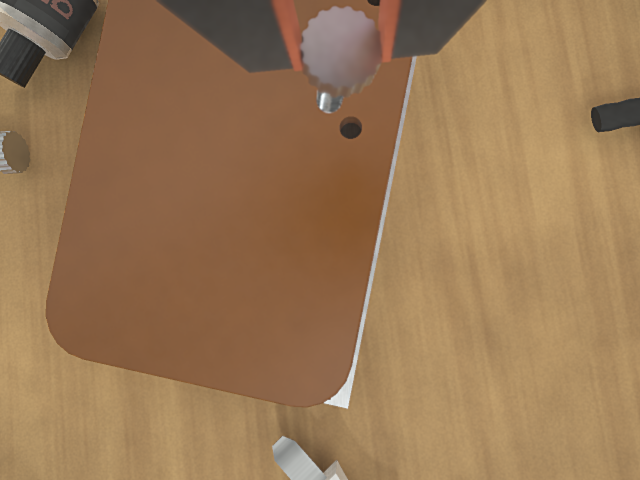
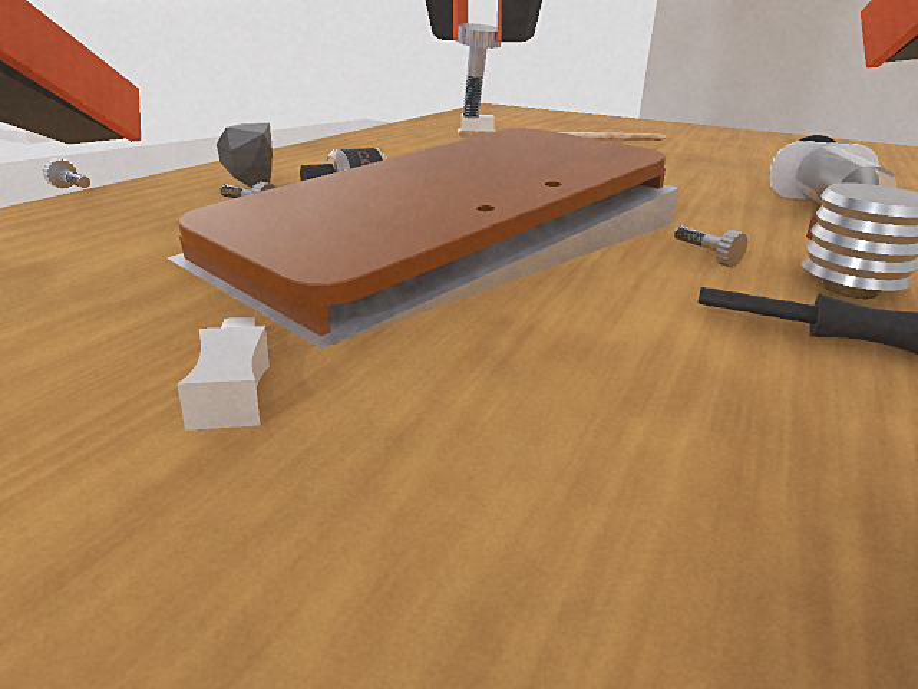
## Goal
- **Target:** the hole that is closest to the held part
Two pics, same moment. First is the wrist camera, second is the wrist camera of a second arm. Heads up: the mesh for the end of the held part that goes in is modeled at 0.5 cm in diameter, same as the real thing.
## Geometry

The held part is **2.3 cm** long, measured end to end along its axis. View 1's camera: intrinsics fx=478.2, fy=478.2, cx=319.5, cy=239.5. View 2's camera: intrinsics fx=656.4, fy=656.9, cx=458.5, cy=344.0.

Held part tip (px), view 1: (329, 100)
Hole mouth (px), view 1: (350, 127)
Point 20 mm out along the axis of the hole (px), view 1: (349, 102)
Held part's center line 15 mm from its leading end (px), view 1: (336, 69)
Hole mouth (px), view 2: (485, 208)
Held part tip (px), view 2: (470, 116)
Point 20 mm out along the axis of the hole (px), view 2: (485, 141)
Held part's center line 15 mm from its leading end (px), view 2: (476, 60)
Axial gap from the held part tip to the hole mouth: 27.0 mm
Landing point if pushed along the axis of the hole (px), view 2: (471, 208)
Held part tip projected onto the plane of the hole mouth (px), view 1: (335, 135)
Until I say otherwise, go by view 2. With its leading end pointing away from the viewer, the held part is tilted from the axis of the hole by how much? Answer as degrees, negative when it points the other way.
4
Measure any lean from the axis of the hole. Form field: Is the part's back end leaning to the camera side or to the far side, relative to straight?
The back end leans 4° to the camera side.
